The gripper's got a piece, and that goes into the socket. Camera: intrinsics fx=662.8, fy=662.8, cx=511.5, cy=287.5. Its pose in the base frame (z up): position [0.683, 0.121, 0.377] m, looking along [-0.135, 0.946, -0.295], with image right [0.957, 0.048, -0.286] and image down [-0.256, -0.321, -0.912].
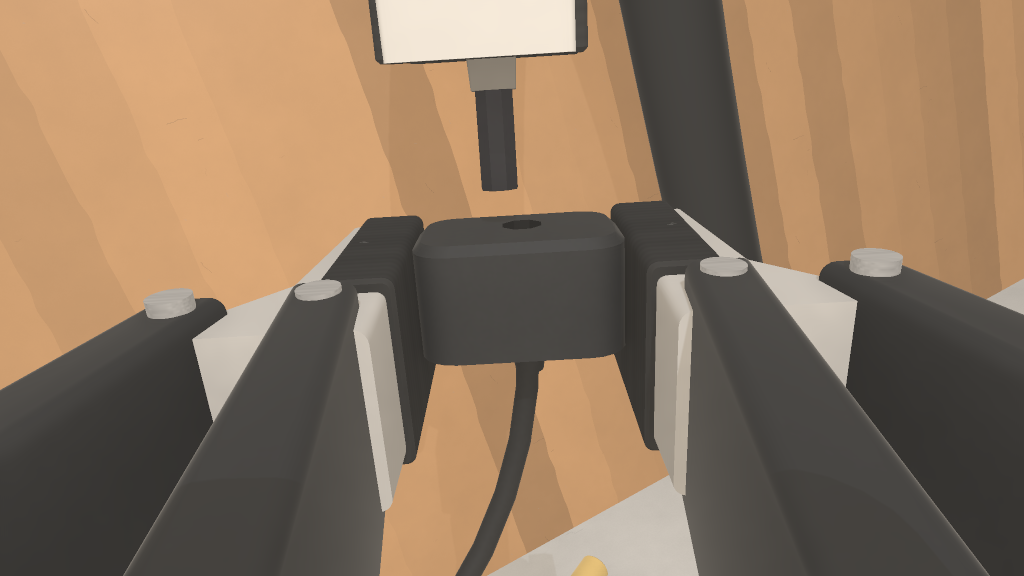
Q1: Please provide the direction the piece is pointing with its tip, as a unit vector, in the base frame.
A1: [-0.22, -0.06, -0.97]

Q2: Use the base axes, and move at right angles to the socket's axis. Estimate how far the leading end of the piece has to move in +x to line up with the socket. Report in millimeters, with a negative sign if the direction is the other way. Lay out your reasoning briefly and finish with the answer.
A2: Move right ≈ 2.7 mm, along [0.97, 0.06, -0.23]
Move away from the camera ≈ -0.2 mm, along [-0.06, 1.00, 0.01]
x: 2.7 × 0.97 + -0.2 × -0.06 = 2.6 mm
Answer: 2.6

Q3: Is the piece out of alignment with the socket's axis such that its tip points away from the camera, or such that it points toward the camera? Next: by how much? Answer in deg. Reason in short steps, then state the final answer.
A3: Tip at [500, 189]
10 mm back along its center line: [495, 114]
If it were straight, that would be at [495, 114]
The difference has a component of 0.3 px away from the camera
At about 0.53 px/mm, that's 0.3 / 0.53 = 0.6 mm
Its tail end leans asin(0.6 / 10) = 3° that way, so its tip points toward the camera
Answer: 3° toward

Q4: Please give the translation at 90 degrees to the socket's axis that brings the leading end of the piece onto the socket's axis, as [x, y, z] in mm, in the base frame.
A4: [2.6, 0.0, -0.6]

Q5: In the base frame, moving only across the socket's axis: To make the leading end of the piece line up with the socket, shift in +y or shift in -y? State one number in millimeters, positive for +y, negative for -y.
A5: 0.0

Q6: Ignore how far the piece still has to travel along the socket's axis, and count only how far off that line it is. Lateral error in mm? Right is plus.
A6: -2.7 mm

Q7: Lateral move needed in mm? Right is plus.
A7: 2.7 mm

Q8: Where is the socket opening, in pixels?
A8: [521, 224]

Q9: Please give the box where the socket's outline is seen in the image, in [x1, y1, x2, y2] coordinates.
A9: [502, 219, 541, 229]

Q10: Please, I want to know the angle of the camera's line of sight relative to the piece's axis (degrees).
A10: 84

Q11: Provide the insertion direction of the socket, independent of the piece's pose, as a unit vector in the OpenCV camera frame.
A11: [0.06, 0.95, 0.32]

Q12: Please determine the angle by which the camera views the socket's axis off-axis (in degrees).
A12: 77

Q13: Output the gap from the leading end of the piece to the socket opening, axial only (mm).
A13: 5.1

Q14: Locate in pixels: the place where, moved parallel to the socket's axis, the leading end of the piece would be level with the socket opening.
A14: [502, 225]
